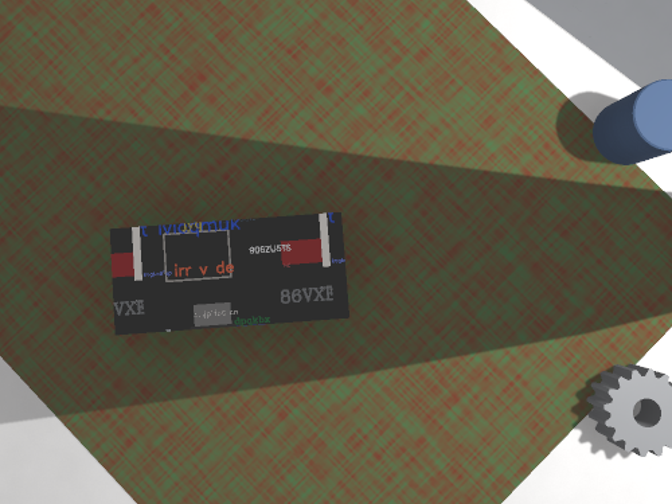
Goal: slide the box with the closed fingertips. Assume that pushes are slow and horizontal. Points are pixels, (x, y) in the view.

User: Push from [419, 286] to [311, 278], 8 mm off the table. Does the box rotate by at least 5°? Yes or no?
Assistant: No
